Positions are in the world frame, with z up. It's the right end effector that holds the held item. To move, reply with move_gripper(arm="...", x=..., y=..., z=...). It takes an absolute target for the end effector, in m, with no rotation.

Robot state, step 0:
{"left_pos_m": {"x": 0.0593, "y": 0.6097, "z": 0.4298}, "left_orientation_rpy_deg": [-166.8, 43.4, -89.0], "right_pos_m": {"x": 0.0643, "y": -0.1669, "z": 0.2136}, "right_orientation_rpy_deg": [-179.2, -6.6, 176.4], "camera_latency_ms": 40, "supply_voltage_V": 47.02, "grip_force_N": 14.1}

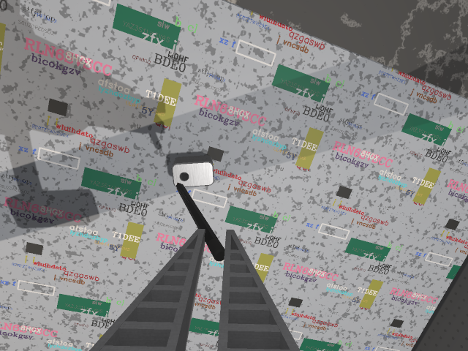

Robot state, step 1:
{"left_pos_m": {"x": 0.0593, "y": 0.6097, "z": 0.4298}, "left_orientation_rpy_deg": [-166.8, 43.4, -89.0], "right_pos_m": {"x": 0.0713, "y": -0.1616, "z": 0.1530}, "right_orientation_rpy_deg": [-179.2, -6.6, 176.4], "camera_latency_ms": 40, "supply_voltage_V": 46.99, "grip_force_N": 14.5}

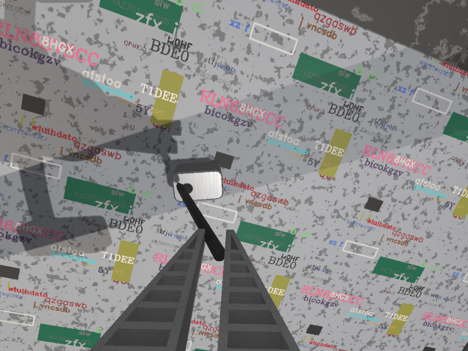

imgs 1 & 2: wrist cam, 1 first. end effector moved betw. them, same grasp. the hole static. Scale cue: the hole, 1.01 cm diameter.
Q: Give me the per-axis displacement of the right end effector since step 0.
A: {"x": 0.0070, "y": 0.0053, "z": -0.0606}
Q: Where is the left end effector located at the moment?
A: {"x": 0.0593, "y": 0.6097, "z": 0.4298}
